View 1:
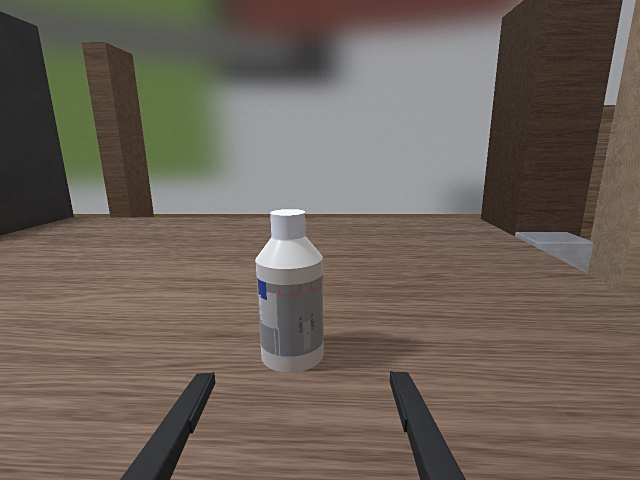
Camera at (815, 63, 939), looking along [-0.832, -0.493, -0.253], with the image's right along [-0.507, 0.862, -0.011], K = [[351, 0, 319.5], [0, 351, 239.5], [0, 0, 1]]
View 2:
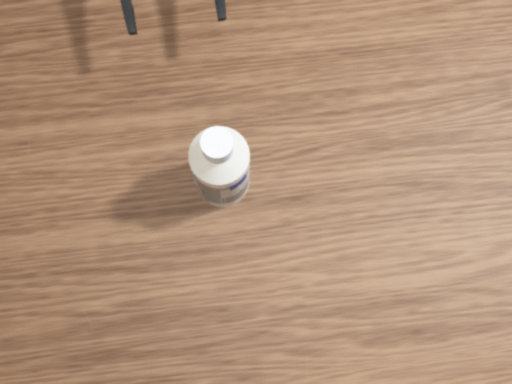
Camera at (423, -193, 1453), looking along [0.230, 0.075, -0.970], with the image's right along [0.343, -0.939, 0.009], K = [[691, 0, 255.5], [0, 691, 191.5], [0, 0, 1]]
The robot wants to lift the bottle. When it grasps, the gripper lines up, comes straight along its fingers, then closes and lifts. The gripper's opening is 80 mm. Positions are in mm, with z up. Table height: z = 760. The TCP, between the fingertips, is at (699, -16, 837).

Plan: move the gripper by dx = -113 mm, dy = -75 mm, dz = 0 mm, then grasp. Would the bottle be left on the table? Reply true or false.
false
